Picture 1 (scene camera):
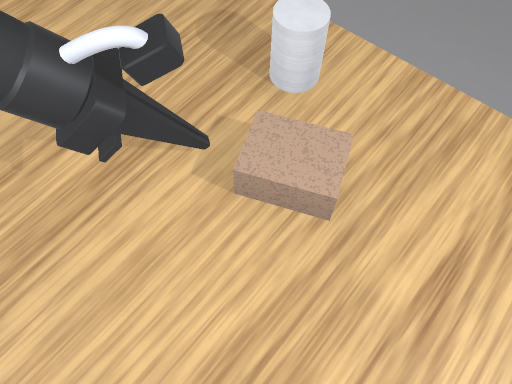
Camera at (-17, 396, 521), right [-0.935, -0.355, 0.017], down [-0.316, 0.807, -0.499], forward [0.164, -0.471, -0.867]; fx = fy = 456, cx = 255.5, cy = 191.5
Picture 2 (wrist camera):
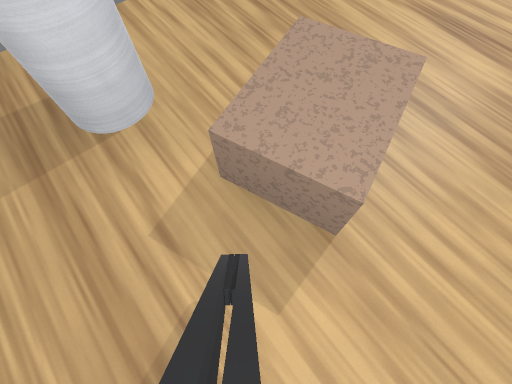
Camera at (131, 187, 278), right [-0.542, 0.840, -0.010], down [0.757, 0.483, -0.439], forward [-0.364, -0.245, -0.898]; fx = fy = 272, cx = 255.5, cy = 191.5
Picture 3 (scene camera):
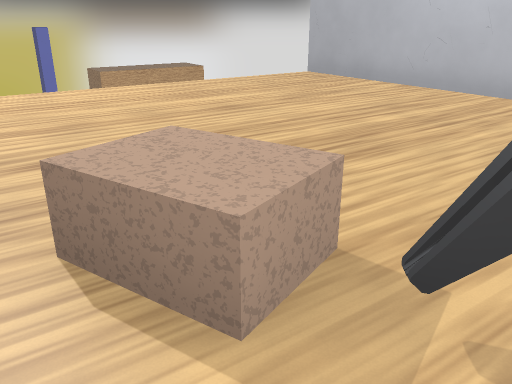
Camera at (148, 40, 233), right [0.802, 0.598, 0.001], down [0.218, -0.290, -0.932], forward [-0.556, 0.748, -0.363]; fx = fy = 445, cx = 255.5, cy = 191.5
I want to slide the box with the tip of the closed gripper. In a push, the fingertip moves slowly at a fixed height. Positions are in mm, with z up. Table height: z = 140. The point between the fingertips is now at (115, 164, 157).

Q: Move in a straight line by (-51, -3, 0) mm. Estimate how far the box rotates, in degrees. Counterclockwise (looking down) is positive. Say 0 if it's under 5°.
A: 0
